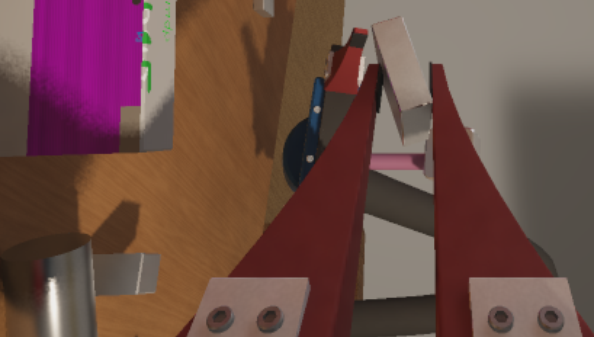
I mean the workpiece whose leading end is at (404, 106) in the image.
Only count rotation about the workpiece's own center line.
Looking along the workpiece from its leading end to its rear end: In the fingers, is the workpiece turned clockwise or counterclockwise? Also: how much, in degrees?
19° clockwise
